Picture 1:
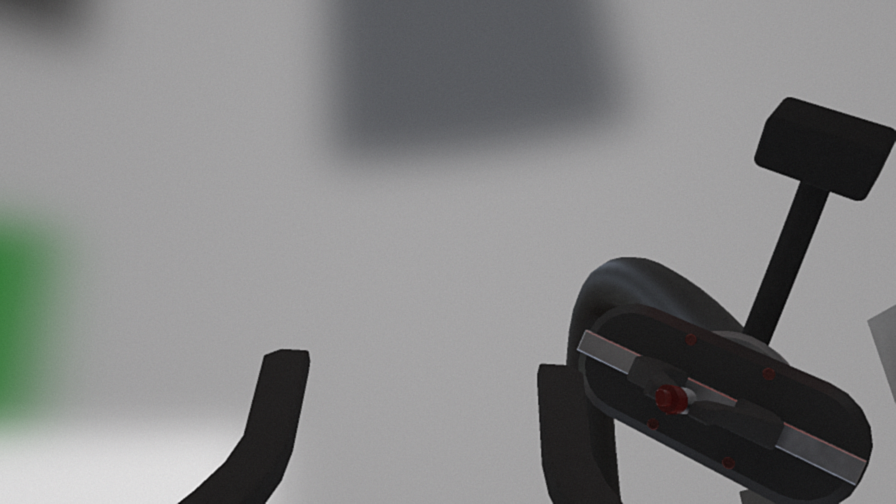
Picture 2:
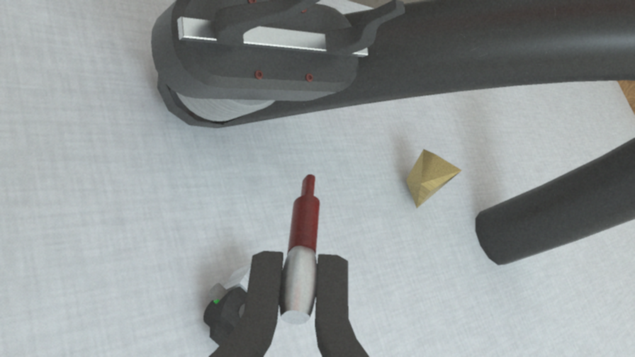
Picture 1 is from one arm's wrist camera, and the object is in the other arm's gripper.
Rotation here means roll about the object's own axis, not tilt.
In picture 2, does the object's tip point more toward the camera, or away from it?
away
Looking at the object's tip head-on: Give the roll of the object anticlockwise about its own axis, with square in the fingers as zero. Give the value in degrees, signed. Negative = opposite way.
26.2
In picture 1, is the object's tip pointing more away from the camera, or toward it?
toward
